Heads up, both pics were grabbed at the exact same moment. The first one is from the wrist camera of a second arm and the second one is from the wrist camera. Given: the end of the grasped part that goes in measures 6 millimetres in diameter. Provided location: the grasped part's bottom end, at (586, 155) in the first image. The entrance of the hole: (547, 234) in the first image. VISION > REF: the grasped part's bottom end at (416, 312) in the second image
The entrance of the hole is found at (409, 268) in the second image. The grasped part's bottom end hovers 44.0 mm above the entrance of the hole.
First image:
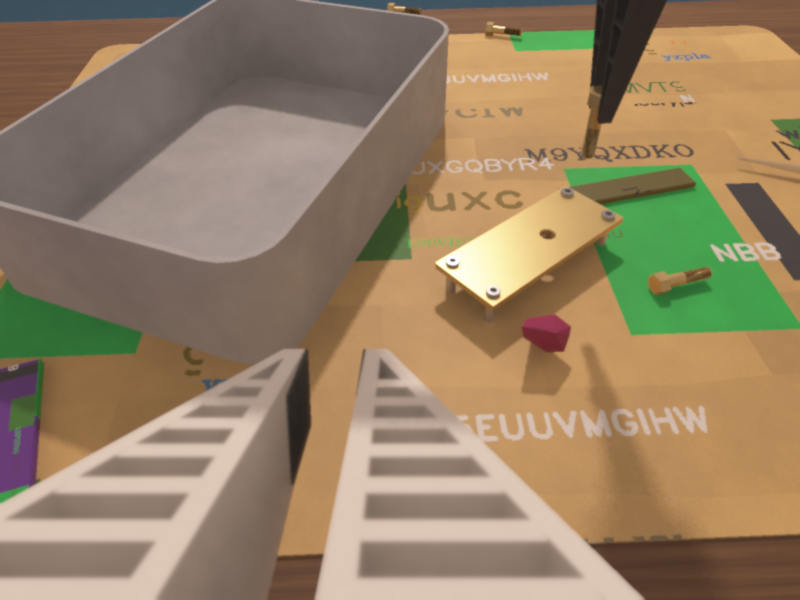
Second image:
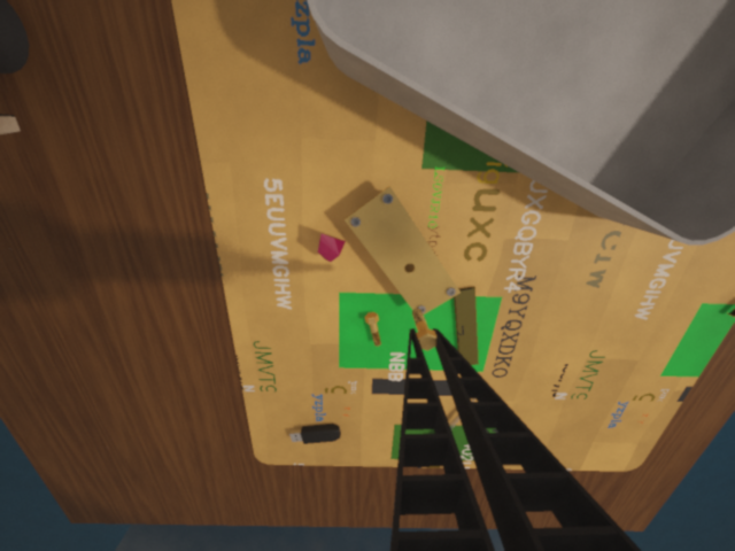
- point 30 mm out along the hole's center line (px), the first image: (558, 182)
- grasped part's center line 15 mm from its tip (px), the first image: (594, 123)
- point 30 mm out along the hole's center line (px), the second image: (416, 287)
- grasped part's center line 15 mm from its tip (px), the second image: (421, 326)
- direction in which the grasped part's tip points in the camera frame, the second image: [-0.03, -0.41, 0.91]
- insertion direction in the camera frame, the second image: [0.00, -0.41, 0.91]
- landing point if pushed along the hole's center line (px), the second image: (407, 280)
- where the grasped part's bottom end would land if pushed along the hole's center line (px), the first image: (567, 234)
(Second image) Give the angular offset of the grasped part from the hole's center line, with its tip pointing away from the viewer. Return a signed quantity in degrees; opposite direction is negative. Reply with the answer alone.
-1
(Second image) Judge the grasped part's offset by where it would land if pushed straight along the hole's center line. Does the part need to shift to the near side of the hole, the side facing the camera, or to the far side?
near
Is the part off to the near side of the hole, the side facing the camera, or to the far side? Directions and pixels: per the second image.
far
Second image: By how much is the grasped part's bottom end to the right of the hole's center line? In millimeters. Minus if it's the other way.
-4
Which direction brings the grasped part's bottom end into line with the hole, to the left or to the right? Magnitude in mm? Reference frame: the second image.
right, 4 mm
